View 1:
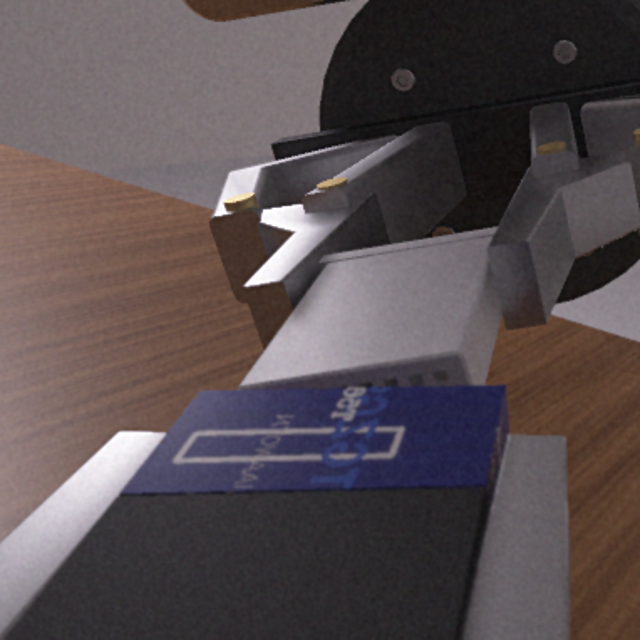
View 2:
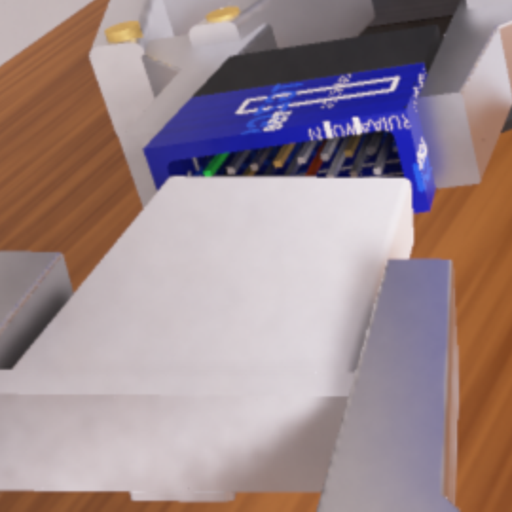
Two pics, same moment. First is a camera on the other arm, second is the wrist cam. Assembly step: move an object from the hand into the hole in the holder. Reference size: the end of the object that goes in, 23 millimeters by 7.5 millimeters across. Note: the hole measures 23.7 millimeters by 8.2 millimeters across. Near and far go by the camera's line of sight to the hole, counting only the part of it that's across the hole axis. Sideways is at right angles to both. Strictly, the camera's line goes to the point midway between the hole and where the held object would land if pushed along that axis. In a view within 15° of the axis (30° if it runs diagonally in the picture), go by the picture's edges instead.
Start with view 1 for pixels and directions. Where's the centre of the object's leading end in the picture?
(358, 400)
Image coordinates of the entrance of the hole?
(362, 439)
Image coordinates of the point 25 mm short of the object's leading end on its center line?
(419, 273)
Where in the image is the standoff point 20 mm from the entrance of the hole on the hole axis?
(416, 317)
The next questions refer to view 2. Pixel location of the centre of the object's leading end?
(292, 210)
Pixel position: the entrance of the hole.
(288, 180)
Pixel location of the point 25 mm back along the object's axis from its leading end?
(181, 423)
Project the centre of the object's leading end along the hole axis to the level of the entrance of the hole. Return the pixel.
(309, 178)
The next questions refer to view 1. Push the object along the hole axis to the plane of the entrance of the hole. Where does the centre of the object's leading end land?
(339, 441)
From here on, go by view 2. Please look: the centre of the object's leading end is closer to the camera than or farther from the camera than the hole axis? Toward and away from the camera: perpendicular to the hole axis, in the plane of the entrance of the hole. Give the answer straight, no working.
closer
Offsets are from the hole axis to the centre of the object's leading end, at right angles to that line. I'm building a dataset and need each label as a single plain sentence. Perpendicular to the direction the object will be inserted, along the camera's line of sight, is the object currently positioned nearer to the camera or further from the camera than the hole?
It is positioned nearer to the camera.
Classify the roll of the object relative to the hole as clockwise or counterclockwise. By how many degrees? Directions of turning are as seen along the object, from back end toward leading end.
clockwise, 10 degrees
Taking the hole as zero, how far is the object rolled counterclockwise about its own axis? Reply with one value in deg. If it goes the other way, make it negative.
-10
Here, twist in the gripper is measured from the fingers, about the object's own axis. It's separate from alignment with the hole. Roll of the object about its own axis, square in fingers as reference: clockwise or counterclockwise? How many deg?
0 degrees
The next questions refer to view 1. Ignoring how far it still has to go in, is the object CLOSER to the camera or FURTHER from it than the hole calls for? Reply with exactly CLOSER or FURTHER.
FURTHER
